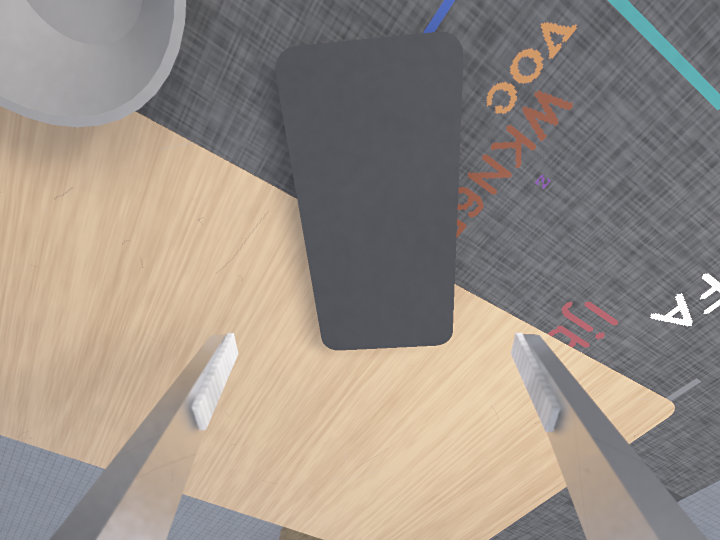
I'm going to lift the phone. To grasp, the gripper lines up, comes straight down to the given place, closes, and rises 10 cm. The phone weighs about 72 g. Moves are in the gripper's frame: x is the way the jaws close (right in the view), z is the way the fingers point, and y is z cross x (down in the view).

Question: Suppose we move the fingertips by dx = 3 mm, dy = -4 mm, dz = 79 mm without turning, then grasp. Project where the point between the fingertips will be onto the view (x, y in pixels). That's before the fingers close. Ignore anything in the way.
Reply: (378, 222)

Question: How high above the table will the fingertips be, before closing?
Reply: 6 mm

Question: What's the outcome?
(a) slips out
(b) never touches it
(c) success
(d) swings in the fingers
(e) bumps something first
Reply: c

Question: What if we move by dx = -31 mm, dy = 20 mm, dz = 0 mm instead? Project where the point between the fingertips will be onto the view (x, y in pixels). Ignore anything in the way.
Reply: (275, 390)

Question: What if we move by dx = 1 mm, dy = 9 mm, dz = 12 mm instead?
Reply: (376, 341)
